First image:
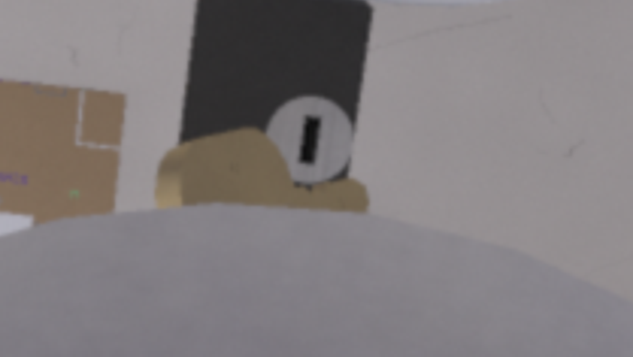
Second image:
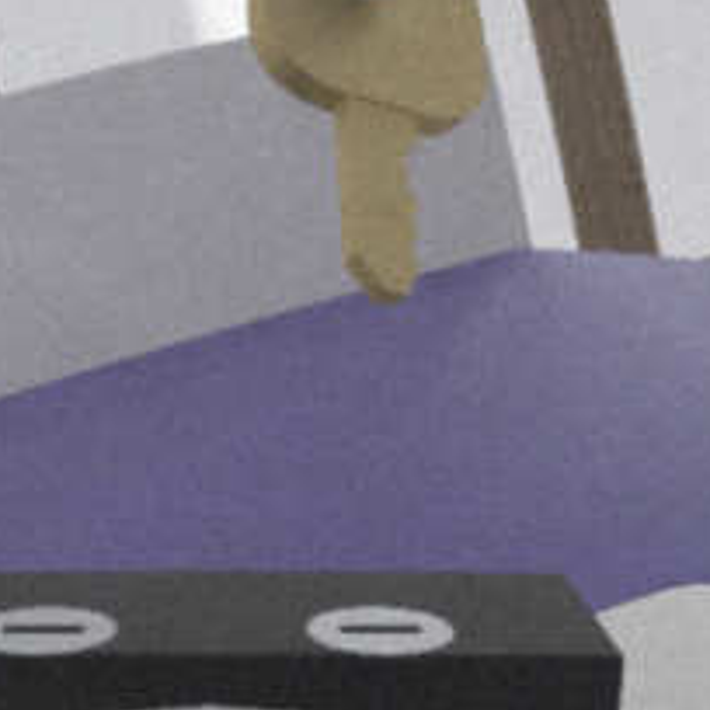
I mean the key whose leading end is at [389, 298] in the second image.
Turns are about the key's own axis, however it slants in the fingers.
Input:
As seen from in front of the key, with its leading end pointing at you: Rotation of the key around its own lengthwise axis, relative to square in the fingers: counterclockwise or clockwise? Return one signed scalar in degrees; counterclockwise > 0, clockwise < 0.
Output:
-17
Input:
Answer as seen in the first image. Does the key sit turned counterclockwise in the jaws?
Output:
yes
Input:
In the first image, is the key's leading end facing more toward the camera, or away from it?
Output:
away
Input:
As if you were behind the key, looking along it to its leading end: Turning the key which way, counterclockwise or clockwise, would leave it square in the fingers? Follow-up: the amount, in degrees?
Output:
clockwise, 17°
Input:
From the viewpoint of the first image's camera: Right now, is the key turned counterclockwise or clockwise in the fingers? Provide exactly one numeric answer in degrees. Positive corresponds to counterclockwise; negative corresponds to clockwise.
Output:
17
